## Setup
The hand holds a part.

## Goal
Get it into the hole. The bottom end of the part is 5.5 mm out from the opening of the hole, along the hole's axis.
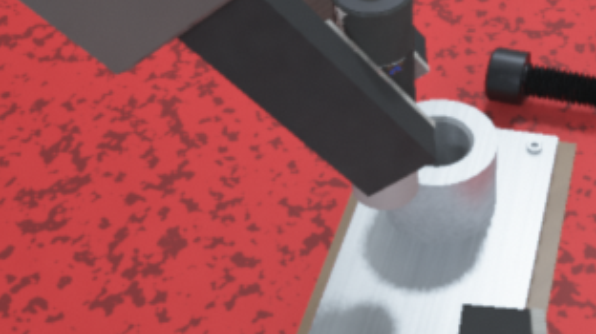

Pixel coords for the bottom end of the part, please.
[385, 186]

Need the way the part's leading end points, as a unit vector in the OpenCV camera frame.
[0.03, 0.71, 0.70]

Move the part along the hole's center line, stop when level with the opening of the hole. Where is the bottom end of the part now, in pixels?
[387, 203]

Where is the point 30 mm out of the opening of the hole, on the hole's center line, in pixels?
[433, 38]

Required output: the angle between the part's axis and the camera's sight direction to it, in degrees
43.3 degrees

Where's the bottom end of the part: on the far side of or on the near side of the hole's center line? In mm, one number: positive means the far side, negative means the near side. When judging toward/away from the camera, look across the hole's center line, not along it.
-18.1

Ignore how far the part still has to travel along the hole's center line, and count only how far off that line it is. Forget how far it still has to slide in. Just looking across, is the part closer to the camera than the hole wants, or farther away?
closer

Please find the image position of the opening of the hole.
[437, 140]

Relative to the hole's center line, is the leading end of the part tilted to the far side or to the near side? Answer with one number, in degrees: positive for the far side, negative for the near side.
-0.8

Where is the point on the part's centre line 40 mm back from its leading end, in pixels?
[375, 36]

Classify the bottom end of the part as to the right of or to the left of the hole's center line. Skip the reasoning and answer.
Left
